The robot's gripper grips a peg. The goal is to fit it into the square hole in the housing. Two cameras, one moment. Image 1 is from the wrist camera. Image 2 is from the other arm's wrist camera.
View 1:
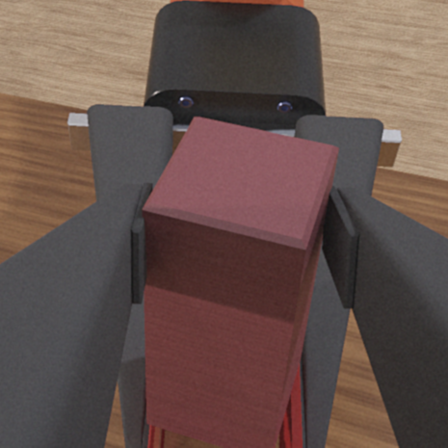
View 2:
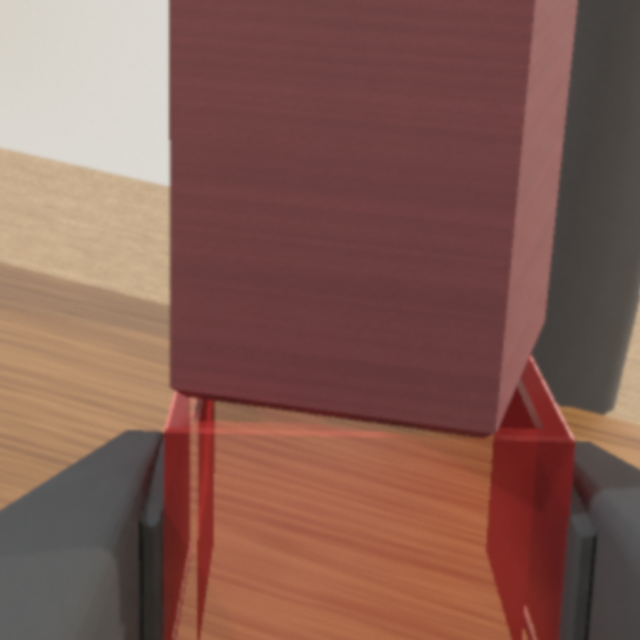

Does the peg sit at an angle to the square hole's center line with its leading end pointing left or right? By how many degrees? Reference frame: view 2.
1 degree left

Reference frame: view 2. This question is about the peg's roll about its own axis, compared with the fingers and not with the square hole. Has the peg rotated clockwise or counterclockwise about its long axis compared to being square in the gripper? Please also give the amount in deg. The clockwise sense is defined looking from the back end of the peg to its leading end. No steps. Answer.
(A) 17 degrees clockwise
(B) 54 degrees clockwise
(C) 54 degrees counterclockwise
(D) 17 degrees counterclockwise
A

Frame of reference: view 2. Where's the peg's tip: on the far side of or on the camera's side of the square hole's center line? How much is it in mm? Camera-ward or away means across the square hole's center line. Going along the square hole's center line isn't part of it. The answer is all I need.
2.8 mm to the camera's side

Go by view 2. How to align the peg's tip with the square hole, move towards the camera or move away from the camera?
Away

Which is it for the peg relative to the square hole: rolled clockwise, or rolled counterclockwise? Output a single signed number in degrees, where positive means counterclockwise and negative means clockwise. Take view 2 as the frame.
-15

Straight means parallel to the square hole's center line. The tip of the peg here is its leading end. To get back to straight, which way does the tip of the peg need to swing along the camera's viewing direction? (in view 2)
Toward the camera

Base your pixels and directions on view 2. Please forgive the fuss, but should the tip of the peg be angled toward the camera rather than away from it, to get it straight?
Yes

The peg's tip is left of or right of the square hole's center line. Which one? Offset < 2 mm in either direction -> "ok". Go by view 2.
ok
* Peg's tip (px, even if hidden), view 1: (225, 394)
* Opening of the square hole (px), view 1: (226, 408)
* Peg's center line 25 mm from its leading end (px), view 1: (231, 331)
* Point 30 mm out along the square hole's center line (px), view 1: (233, 346)
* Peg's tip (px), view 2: (367, 363)
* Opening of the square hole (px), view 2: (362, 377)
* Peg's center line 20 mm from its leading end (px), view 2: (377, 171)
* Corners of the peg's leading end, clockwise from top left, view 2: (272, 302), (530, 334), (483, 438), (185, 397)
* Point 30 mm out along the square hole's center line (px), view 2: (373, 82)
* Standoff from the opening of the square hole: 2.3 mm
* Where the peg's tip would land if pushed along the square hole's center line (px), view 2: (366, 385)
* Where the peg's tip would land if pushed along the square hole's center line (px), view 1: (225, 398)

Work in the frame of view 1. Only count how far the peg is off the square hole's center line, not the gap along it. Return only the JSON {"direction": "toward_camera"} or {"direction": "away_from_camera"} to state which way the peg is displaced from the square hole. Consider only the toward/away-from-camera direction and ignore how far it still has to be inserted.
{"direction": "away_from_camera"}

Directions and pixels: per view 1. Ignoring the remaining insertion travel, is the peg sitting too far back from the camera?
Yes.

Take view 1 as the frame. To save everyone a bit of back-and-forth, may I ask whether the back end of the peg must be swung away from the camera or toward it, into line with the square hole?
Toward

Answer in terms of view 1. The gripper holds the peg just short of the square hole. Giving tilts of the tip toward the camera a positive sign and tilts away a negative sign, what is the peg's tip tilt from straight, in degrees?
+6°
